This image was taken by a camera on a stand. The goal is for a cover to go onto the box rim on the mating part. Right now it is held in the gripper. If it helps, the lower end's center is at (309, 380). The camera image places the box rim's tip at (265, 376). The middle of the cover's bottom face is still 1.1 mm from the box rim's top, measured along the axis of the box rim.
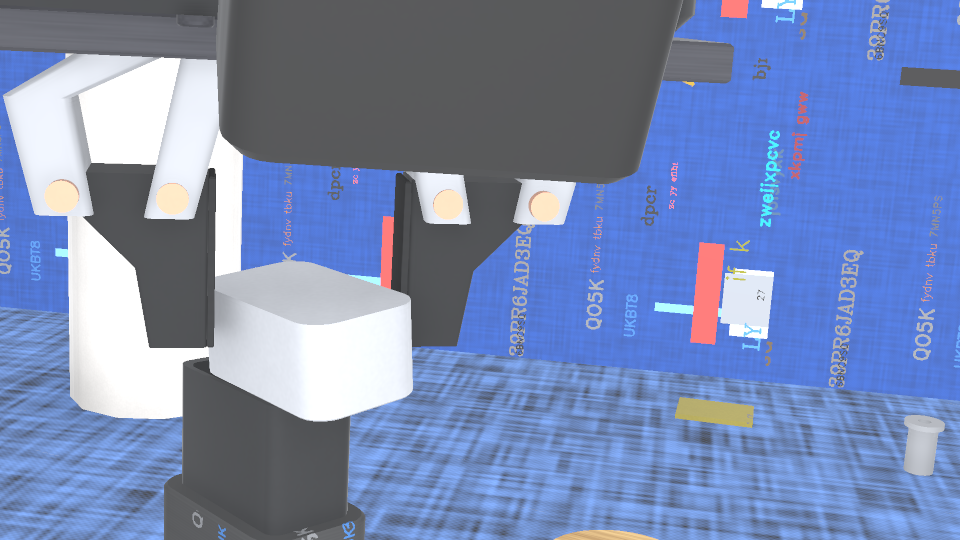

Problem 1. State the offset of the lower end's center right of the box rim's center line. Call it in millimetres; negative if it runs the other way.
6.9

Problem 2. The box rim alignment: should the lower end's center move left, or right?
left

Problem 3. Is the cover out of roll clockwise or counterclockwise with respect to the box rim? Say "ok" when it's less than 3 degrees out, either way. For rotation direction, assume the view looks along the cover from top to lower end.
ok

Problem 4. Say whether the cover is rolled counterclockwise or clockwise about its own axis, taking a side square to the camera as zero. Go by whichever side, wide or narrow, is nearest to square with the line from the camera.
counterclockwise

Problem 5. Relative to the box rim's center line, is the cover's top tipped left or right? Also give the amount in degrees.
4.2 degrees left

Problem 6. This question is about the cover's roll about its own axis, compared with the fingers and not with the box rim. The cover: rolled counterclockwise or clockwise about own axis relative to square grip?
counterclockwise

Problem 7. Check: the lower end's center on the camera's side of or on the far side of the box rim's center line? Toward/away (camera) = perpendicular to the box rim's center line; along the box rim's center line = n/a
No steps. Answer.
camera's side

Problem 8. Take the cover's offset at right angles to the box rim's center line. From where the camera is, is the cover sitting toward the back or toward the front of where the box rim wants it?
front

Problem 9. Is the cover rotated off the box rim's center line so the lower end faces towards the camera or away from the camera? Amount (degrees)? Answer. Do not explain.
3.2 degrees away

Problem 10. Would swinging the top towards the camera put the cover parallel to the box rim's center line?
no

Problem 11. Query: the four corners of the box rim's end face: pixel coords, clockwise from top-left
(177, 362), (257, 348), (357, 390), (274, 408)

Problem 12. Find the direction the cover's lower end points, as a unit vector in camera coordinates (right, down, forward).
[0.01, 0.96, 0.27]

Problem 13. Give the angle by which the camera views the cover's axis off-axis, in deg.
69.4

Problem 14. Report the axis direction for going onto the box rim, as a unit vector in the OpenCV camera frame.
[-0.06, 0.98, 0.21]

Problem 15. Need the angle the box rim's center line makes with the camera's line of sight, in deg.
72.8

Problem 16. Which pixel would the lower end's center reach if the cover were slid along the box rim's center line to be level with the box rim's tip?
(308, 387)
